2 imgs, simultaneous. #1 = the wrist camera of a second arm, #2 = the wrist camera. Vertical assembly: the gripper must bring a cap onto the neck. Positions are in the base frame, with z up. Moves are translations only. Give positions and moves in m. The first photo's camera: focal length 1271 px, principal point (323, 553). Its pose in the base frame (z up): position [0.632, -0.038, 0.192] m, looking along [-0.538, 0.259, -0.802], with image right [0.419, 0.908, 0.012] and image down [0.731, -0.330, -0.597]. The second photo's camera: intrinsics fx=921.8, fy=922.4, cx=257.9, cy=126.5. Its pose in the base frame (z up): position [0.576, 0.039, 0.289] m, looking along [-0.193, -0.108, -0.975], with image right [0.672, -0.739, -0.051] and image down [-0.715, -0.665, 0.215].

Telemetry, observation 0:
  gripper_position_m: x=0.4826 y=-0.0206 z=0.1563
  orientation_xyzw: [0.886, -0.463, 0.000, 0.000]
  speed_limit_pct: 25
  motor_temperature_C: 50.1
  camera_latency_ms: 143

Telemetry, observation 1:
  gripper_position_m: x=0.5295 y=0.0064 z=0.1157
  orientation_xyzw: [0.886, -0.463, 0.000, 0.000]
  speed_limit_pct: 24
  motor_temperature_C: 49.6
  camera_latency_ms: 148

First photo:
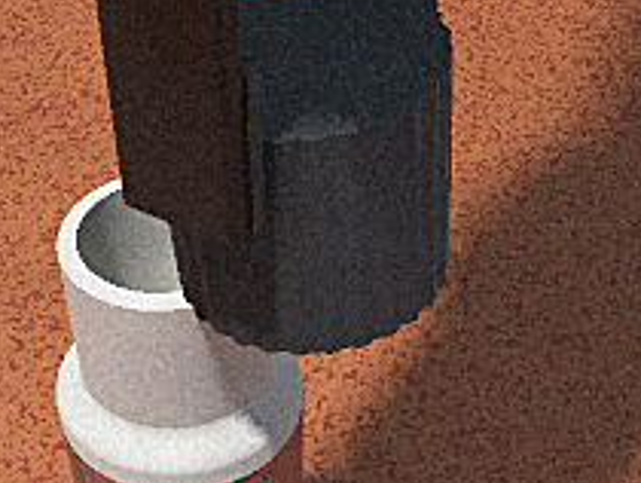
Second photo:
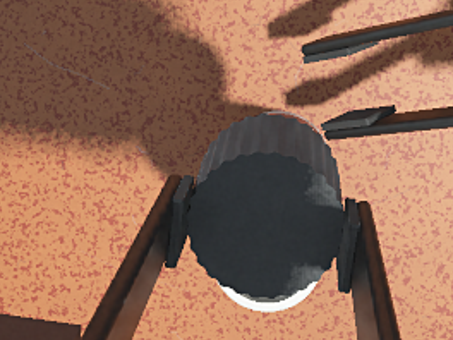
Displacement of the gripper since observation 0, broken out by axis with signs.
x=0.0469 y=0.0270 z=-0.0406
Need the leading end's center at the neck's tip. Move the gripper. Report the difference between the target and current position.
x=-0.0148 y=-0.0125 z=-0.0031
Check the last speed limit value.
24%
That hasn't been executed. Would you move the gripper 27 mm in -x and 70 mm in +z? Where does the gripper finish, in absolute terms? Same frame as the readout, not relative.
x=0.5025 y=0.0064 z=0.1857
